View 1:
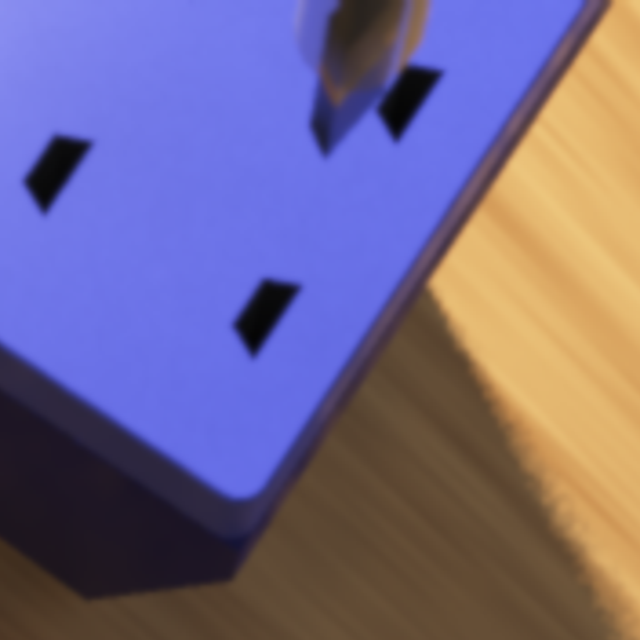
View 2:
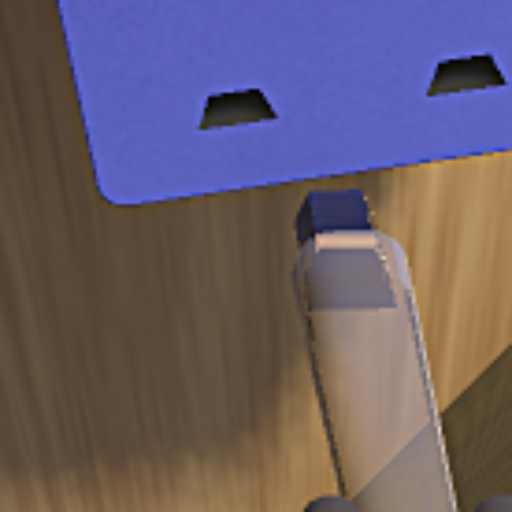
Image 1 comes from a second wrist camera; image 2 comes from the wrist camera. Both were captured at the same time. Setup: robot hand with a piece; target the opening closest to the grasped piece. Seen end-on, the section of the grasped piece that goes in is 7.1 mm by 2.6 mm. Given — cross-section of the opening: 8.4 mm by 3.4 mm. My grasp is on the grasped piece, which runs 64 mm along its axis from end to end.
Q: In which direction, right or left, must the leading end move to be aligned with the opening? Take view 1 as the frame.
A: Left

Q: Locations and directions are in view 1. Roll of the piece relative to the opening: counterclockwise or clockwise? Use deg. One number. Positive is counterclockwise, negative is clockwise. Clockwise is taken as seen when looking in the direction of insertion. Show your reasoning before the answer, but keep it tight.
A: Across its leading end, its midline runs from (328, 105) to (354, 128)
Matched to the opening, that would run from (327, 107) to (355, 127)
So it's rolled about 7° clockwise
Answer: -7

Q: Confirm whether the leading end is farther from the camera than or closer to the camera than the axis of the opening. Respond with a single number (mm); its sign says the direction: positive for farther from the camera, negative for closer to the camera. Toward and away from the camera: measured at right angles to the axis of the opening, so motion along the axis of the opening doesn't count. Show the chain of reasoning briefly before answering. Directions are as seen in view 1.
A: View 1: leading end at (341, 117), opening at (263, 312)
View 2: leading end at (334, 203), opening at (236, 108)
Let g be the gap along the axis, d the offset away from view 1's camera, and s the offset to the right in view 1
s ≈ 2.6 mm
In view 1 it looks 15.0 mm out along the axis: 0.32 g + 0.95 d - 0.02 s = 15.0
In view 2 it looks 8.8 mm out along the axis: 0.36 g - 0.35 d + 0.87 s = 8.8
Solving: g = 25.3 mm, d = 7.3 mm
Answer: +7.3
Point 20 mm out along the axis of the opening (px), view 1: (281, 227)
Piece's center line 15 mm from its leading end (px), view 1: (361, 19)
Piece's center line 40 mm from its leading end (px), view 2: (387, 450)
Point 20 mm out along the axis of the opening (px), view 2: (245, 191)
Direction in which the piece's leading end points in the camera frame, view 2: [-0.06, -0.63, 0.77]
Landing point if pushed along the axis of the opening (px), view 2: (310, 96)
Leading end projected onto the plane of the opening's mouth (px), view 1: (309, 241)

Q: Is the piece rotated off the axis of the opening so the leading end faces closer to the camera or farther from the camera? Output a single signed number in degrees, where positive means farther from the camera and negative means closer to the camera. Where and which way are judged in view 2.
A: +1
